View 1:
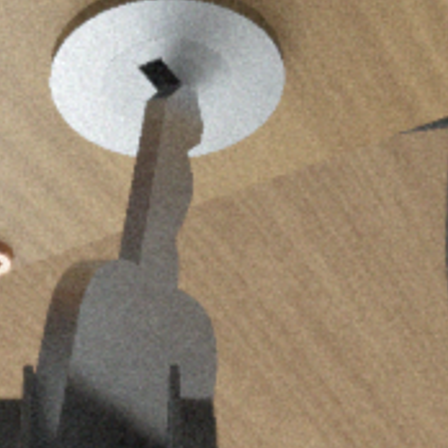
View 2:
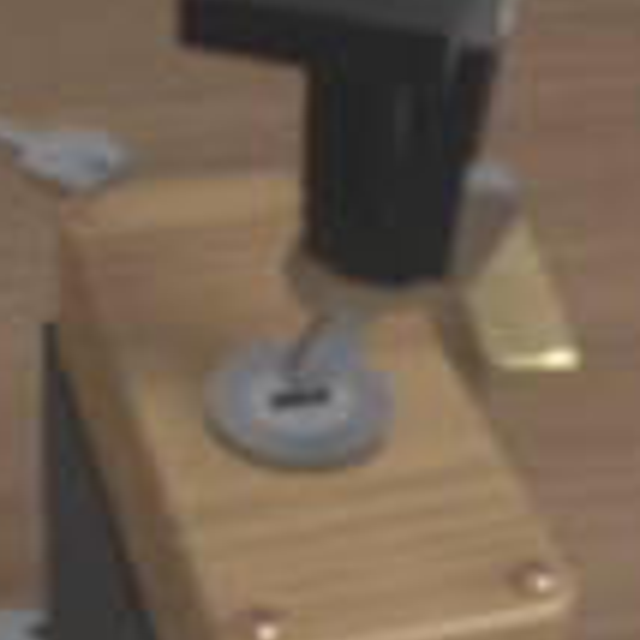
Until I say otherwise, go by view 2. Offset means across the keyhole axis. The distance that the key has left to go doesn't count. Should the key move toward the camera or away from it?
toward

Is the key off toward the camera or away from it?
away

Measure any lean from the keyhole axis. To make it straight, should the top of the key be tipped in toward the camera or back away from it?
It should be tipped 14 degrees back away from the camera.

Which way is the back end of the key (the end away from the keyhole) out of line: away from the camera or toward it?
Toward it

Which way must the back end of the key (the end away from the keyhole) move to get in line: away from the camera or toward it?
Away from the camera

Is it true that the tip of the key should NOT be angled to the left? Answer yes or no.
yes

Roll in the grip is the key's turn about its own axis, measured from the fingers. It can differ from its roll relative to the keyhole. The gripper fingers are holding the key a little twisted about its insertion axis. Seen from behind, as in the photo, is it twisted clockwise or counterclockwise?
Counterclockwise

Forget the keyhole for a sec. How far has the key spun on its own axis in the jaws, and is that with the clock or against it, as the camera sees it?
33 degrees against the clock
